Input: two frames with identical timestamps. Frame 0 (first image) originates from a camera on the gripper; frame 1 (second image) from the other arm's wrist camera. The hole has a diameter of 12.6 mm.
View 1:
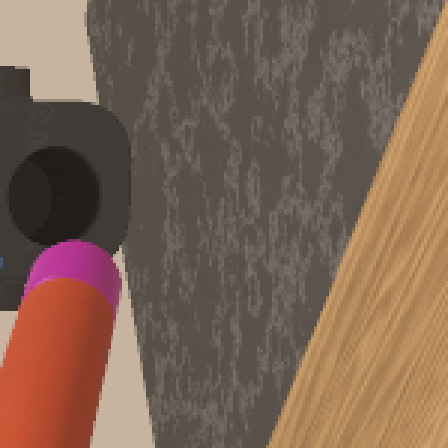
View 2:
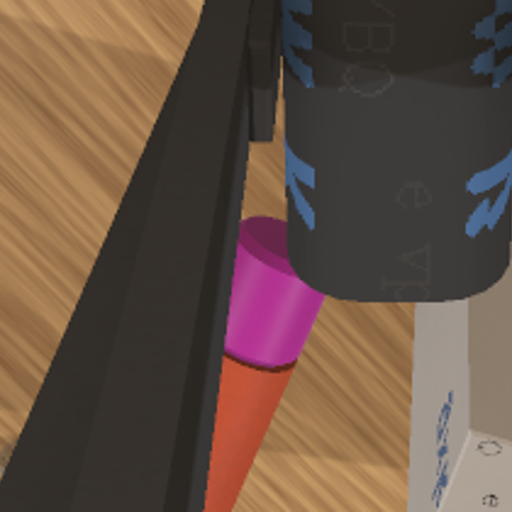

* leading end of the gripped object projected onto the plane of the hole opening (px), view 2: (286, 187)
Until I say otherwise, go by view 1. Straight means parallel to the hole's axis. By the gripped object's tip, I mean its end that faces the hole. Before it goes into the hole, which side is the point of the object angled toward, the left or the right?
It's angled toward the right.
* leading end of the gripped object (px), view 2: (288, 240)
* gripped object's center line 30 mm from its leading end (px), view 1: (46, 397)
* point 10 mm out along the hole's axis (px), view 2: (386, 275)
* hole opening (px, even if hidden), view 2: (386, 197)
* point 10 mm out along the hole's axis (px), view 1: (70, 196)
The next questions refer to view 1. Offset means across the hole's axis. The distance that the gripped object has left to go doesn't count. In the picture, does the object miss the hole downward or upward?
It misses downward in the picture.
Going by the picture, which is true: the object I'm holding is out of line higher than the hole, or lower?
lower
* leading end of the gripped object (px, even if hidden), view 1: (76, 281)
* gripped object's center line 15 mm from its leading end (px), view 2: (232, 367)
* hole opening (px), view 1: (55, 197)
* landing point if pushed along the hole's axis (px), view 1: (65, 279)
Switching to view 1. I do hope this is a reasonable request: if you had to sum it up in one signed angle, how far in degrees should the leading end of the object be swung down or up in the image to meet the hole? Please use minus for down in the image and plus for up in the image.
-23°
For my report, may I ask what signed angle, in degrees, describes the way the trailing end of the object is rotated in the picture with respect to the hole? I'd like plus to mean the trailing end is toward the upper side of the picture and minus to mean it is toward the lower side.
-23°
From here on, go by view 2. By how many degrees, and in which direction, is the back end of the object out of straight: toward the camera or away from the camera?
17°, toward the camera
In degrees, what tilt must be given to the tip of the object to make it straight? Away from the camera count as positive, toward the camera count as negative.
-17°
